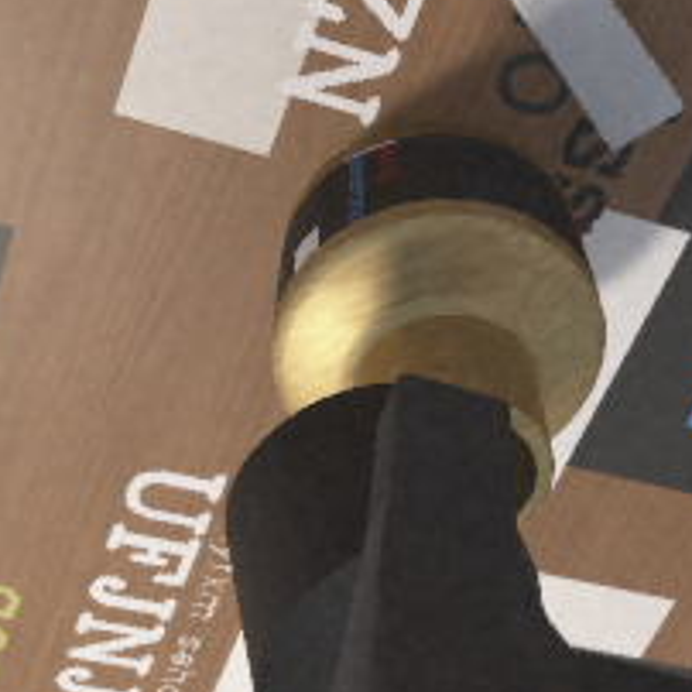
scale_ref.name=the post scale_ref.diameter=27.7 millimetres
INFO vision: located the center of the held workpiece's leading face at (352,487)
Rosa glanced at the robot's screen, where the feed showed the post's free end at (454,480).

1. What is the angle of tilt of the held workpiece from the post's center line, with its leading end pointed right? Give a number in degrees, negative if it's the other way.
-16

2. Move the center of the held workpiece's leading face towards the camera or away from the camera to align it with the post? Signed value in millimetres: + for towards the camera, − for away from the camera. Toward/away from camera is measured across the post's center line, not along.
-5

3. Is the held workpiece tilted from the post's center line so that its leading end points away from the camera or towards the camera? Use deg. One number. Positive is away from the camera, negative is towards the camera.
0
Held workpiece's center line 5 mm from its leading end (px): (363,519)
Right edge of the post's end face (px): (551,471)
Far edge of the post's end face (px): (455,551)
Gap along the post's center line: 5 mm
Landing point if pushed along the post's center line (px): (353,457)
